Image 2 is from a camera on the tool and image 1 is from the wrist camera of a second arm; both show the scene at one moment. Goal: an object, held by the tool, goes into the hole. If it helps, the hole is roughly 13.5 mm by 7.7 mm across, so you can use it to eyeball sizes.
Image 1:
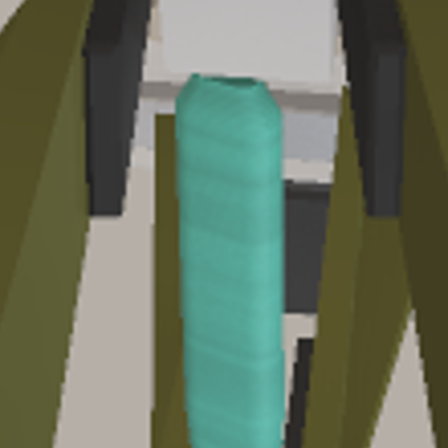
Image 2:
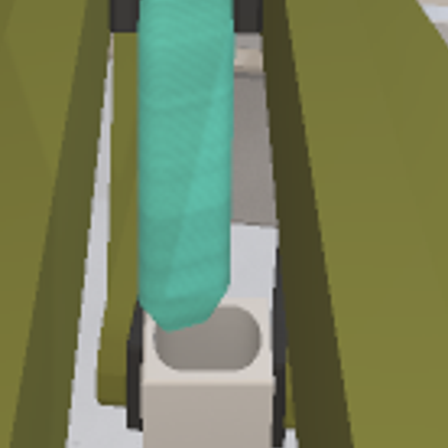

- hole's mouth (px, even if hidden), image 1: (254, 42)
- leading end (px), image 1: (227, 73)
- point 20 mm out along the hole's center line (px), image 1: (260, 185)
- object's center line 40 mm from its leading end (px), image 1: (234, 392)
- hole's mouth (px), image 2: (207, 337)
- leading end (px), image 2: (183, 314)
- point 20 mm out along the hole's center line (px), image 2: (208, 227)
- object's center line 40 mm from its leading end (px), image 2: (186, 22)
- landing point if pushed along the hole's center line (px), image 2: (183, 338)
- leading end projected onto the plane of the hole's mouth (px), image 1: (225, 39)
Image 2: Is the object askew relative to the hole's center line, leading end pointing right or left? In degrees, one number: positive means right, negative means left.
-0.2
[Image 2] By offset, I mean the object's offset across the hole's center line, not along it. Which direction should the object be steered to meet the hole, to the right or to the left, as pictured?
It should be steered to the right.
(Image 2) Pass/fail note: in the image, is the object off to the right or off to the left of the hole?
Off to the left
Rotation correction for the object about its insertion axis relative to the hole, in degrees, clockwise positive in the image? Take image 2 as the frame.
+18.0
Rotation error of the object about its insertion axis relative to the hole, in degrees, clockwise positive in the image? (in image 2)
-18.0
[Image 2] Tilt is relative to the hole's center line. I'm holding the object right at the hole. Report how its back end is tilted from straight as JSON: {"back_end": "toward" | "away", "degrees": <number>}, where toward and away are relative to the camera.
{"back_end": "away", "degrees": 11.0}
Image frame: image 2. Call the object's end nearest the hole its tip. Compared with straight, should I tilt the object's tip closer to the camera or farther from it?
Farther from the camera.
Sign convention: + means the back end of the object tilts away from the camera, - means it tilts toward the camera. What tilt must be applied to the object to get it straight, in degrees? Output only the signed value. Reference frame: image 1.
+10.9
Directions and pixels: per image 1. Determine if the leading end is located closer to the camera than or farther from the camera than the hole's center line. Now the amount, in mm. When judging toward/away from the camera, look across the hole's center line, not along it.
farther, 0.6 mm
